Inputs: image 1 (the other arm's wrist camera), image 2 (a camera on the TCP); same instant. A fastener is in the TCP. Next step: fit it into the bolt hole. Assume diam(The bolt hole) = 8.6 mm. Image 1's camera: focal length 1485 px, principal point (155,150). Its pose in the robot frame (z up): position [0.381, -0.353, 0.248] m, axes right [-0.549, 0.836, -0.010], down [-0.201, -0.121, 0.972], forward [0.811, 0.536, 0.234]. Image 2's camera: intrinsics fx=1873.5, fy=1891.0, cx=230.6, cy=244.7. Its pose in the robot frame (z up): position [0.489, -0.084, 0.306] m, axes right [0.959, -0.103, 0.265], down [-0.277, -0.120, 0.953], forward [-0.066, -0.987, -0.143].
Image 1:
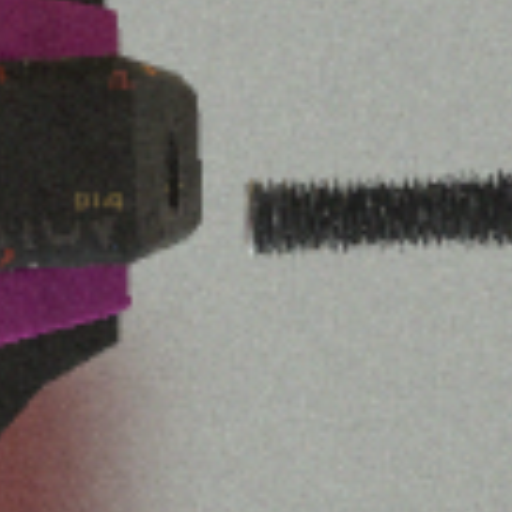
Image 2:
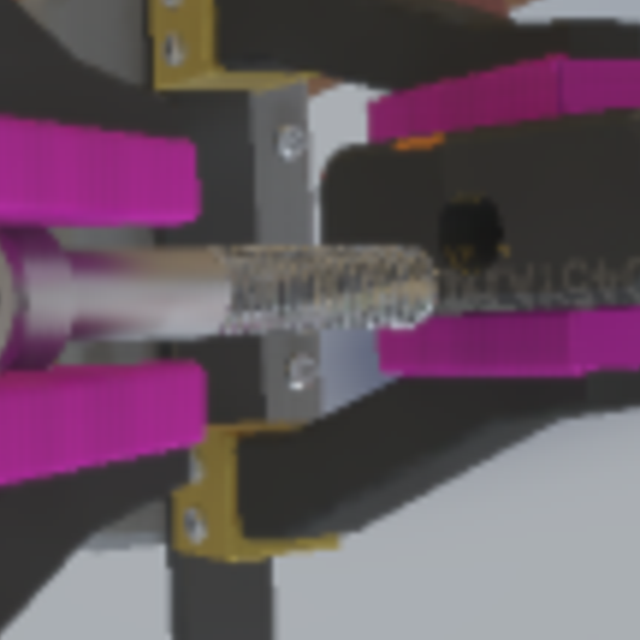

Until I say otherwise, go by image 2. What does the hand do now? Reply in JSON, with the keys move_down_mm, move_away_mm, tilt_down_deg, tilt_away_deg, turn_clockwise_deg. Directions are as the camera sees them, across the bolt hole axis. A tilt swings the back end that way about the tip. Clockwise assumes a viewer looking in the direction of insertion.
{"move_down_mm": -5.0, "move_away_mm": -1.3, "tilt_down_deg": 0, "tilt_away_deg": 0, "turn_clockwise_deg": 0}
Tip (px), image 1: (249,218)
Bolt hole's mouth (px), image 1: (172,171)
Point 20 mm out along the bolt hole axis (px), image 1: (375,162)
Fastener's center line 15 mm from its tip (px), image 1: (405,213)
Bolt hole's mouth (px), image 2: (469,233)
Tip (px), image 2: (409,284)
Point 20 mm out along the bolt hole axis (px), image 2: (329,234)
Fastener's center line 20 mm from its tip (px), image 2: (262,289)
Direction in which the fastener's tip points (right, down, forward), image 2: [0.74, -0.01, 0.68]
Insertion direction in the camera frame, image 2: [0.74, -0.01, 0.68]
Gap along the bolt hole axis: 8 mm
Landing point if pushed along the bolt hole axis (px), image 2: (460,283)
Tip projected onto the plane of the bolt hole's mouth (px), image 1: (172,221)
